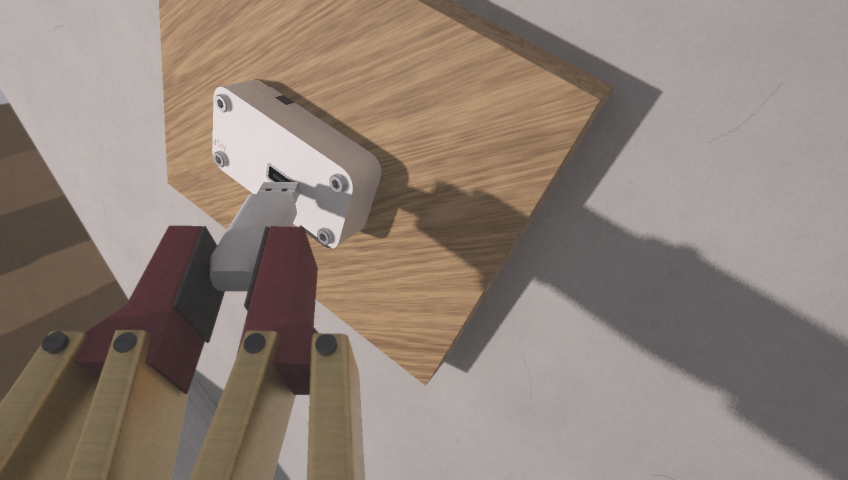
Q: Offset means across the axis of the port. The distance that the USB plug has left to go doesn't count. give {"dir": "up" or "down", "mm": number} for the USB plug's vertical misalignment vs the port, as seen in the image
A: {"dir": "down", "mm": 2.1}
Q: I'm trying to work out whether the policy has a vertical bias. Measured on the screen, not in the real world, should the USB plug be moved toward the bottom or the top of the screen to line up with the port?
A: Top
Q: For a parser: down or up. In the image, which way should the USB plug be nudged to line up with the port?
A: up
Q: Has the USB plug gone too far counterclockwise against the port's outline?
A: Yes
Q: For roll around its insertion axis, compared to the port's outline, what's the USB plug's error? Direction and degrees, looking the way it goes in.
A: Counterclockwise 19.5°
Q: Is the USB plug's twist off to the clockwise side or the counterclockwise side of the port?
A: counterclockwise
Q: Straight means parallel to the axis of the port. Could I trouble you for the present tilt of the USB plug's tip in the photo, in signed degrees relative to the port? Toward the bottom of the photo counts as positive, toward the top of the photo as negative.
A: -19.2°
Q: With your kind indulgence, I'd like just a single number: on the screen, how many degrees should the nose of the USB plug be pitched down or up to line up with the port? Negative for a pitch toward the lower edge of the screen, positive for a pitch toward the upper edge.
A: -19.2°
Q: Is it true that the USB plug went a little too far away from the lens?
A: No
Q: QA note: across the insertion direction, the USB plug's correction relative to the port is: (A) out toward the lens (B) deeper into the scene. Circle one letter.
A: B
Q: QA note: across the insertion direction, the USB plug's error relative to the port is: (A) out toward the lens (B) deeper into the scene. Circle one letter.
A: A
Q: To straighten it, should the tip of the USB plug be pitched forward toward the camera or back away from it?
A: The tip should be pitched forward toward the camera.
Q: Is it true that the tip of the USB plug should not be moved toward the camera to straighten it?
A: No
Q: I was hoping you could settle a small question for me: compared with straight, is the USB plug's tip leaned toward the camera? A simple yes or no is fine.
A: No
